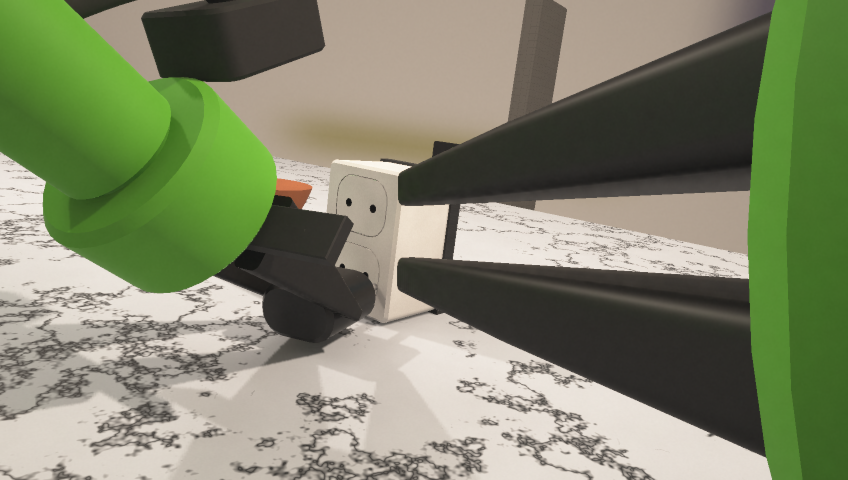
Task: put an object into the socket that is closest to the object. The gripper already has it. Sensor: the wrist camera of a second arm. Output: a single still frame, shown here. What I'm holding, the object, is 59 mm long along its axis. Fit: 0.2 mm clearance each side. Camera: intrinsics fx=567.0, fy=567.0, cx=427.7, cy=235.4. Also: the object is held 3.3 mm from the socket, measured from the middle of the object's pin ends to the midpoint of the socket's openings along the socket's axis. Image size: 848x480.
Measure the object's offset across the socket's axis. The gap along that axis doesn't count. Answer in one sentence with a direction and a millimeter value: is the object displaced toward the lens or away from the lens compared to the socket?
It is displaced 6.3 mm toward the lens.

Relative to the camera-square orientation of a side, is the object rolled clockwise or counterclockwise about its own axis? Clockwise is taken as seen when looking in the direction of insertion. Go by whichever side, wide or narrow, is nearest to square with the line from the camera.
clockwise

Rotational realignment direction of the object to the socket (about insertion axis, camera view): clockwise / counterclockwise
clockwise

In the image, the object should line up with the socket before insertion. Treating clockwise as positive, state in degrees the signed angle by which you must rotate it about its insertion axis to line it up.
+3°

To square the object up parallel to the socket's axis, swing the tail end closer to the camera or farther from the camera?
farther

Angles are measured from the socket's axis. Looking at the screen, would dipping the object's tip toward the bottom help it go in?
Yes

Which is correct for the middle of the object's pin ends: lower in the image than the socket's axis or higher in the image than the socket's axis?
lower

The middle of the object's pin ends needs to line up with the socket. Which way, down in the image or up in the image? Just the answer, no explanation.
up

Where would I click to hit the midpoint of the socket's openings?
[353, 271]

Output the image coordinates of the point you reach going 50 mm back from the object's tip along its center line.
[305, 308]

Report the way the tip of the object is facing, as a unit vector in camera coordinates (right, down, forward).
[0.40, -0.16, 0.90]

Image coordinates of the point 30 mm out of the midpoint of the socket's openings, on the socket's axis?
[311, 278]

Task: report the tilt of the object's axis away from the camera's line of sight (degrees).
33°

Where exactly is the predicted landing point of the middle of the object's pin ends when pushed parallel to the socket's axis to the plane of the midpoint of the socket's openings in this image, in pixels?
[363, 282]
